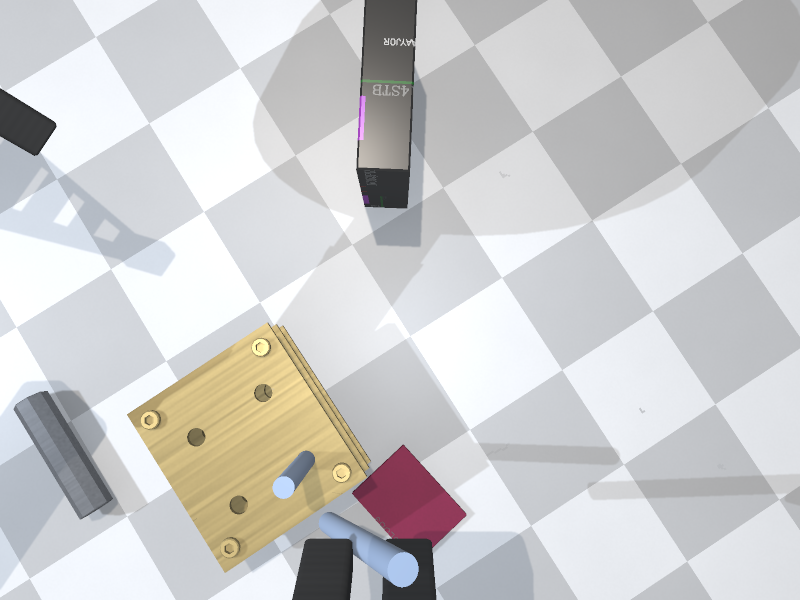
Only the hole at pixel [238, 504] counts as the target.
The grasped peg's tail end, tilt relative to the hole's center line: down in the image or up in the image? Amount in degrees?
up, 8°
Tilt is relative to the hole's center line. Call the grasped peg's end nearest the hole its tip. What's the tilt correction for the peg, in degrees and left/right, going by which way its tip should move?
17° right
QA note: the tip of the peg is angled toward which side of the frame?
Left
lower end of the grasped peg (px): (328, 522)
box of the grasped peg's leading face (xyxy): [318, 511, 339, 533]
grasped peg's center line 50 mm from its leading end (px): (382, 556)
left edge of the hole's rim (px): (229, 504)
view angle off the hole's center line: 20°
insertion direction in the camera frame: [0.00, 0.08, 1.00]
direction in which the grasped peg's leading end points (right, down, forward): [-0.30, 0.22, 0.93]
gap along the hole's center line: 26 mm
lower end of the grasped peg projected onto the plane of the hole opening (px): (338, 497)
